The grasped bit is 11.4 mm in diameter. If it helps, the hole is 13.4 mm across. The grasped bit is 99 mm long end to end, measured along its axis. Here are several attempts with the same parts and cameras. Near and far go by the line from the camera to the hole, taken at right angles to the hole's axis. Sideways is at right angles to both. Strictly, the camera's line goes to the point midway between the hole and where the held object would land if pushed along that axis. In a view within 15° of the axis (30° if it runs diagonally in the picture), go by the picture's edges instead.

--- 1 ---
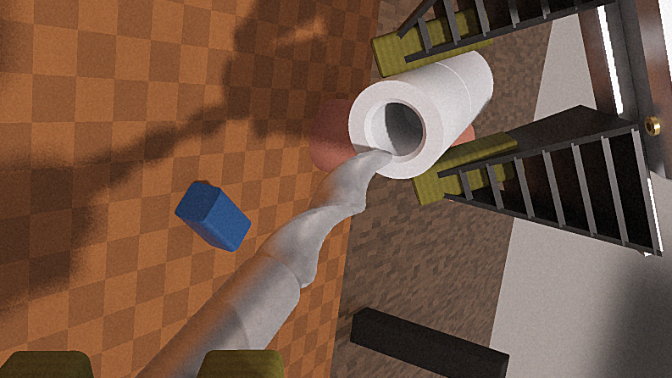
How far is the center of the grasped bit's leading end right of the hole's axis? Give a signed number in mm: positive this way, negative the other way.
-5

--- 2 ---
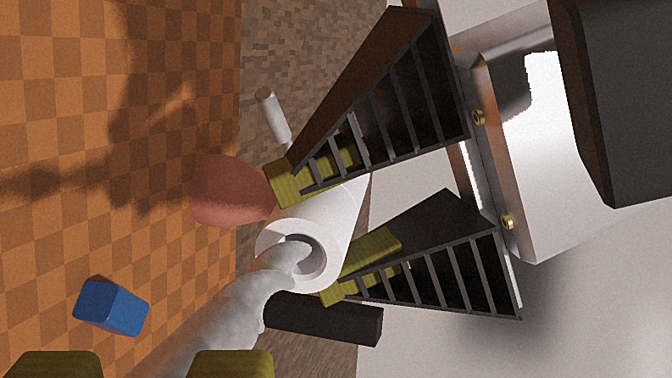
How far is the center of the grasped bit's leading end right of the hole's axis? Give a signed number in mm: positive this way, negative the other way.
-2

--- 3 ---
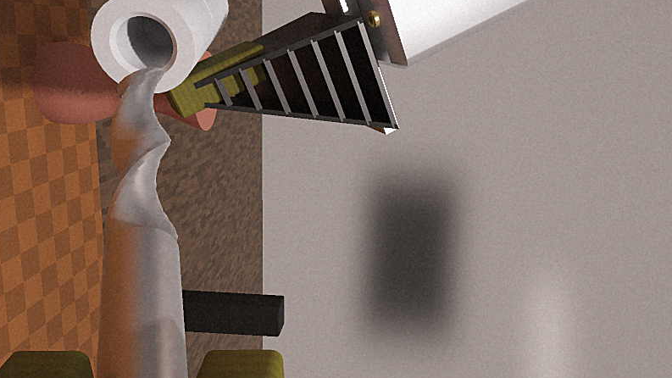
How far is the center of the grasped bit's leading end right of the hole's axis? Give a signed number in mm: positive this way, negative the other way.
2

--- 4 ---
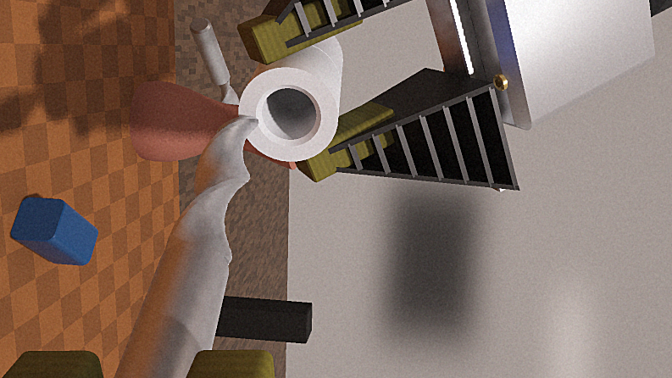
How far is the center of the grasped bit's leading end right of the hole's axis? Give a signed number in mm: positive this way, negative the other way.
-10

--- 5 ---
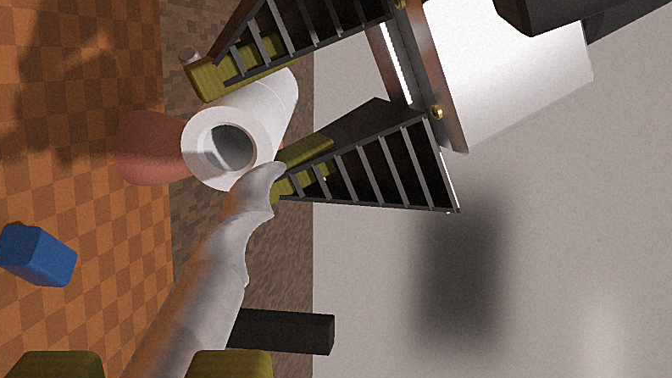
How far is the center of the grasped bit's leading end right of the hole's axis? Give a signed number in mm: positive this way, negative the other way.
11

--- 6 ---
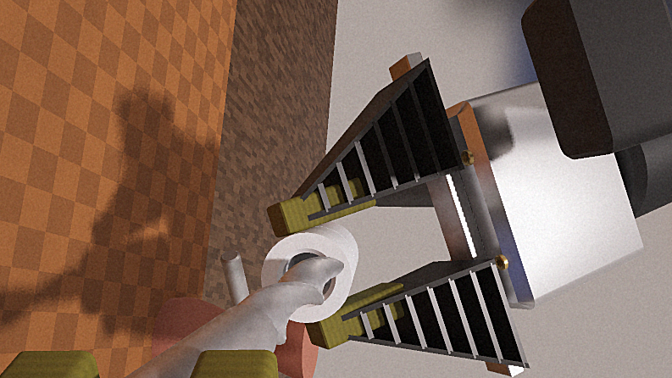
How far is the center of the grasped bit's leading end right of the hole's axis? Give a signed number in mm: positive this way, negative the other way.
5
